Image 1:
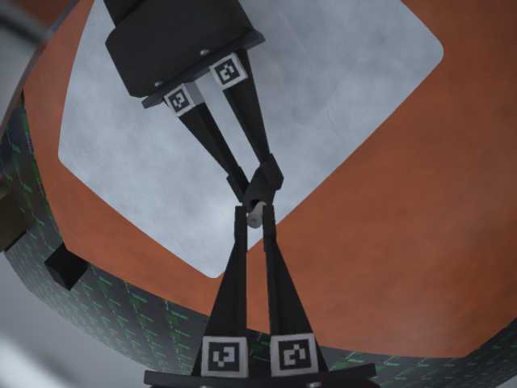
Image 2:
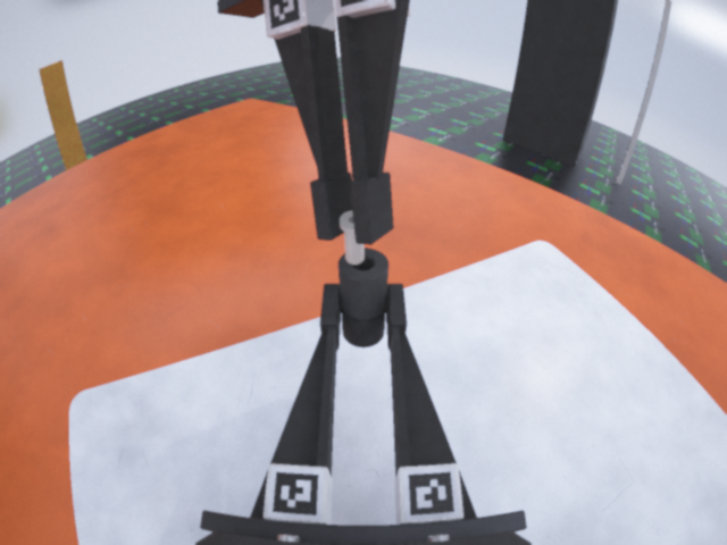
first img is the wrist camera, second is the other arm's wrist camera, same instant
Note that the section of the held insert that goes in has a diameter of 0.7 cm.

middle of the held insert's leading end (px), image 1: (262, 206)
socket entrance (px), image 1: (256, 205)
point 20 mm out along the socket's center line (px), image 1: (249, 224)
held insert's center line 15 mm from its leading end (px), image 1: (255, 218)
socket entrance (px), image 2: (363, 262)
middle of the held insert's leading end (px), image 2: (354, 257)
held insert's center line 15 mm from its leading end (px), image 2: (353, 227)
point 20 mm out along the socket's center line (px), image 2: (363, 217)
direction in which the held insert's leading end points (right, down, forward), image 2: [0.00, 0.64, 0.77]
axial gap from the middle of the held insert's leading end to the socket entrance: 0.0009 m
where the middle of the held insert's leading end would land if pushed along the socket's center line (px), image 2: (354, 259)
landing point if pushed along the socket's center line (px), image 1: (262, 206)
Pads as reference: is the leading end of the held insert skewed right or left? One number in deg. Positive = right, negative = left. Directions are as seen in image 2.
-16
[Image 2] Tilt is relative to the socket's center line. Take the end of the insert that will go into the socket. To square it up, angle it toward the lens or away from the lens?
Toward the lens
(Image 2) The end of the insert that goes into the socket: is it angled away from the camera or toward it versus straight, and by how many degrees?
Away from the camera, 8°
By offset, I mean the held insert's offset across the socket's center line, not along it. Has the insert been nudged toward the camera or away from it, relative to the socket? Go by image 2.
Away from it
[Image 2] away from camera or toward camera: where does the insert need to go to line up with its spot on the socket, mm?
toward camera, 2.0 mm
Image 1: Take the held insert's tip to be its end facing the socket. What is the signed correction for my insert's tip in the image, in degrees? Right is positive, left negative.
-6°
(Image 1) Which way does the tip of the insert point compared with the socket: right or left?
Right
